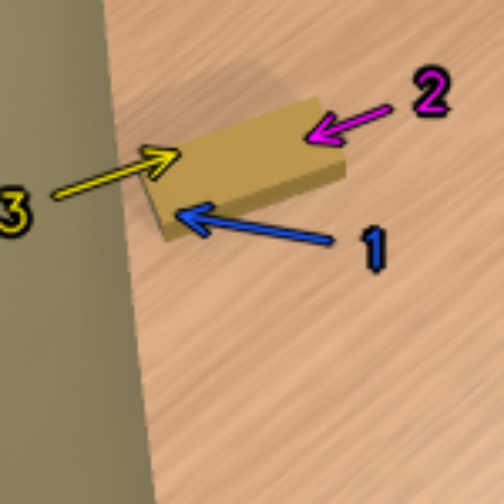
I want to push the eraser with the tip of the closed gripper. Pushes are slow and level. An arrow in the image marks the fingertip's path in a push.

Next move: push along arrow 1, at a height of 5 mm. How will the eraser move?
It slides, and turns clockwise by about 15° (seen from above).
